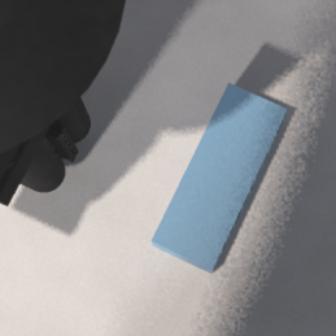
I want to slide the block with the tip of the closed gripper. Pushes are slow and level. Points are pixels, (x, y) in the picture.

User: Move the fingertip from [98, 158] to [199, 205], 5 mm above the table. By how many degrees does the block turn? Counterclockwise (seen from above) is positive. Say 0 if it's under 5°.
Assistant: 16
